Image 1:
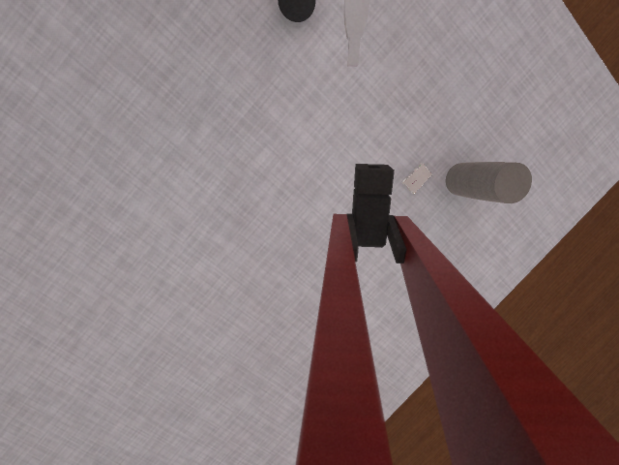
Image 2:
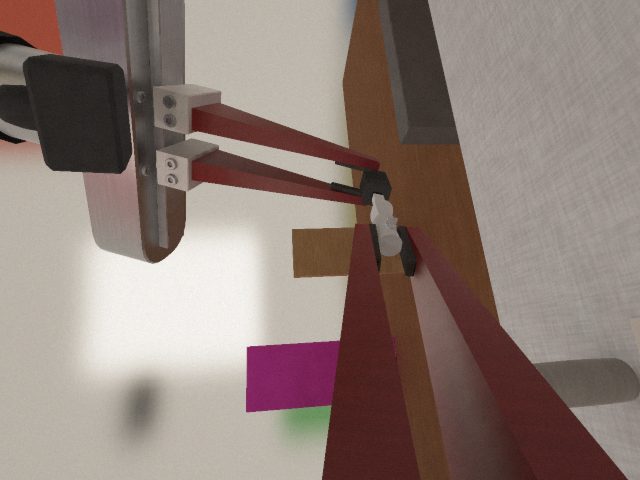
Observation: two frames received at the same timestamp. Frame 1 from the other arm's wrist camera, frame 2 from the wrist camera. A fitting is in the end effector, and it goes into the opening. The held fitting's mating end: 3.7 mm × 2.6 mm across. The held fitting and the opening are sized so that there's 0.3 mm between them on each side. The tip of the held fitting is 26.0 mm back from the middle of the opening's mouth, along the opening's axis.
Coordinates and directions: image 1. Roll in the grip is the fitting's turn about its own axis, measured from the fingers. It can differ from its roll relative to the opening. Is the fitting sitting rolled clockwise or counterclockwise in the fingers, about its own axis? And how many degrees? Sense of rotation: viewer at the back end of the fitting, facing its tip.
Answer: Unclear from this view: somewhere between 20 degrees clockwise and 9 degrees counterclockwise. A closer look or another angle would help.
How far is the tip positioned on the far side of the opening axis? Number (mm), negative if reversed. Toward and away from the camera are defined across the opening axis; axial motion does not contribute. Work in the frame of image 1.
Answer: -6
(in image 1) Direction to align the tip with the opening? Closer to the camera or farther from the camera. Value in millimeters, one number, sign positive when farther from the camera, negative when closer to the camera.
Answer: +6
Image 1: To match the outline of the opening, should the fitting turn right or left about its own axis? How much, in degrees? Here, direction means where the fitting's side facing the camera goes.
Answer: Unclear from this view: probably between 15 degrees left and 14 degrees right. A closer look or another angle would help.
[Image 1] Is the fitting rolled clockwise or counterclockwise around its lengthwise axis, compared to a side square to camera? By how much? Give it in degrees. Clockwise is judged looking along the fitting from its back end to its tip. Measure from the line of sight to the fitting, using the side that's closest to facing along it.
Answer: Unclear from this view: probably between 18 degrees clockwise and 14 degrees counterclockwise. A closer look or another angle would help.
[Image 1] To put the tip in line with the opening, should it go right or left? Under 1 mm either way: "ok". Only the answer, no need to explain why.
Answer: Right
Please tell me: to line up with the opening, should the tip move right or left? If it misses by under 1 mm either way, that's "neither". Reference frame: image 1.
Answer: Right
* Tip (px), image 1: (352, 65)
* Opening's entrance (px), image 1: (373, 166)
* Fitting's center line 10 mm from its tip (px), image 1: (355, 19)
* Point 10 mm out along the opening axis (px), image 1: (377, 131)
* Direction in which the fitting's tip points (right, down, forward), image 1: [-0.03, 0.93, 0.37]
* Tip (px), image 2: (377, 197)
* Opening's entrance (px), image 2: (376, 195)
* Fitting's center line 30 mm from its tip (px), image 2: (387, 234)
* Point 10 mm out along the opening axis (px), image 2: (379, 204)
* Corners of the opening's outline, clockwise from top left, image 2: (373, 191), (382, 193), (380, 199), (371, 197)
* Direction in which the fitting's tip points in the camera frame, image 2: [0.04, -0.50, 0.86]
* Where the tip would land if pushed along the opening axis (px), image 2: (371, 175)
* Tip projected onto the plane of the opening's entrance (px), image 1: (346, 168)
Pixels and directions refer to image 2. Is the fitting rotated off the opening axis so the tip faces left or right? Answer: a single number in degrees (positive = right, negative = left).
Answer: 0
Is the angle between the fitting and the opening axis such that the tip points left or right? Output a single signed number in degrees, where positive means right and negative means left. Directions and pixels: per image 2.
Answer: 0
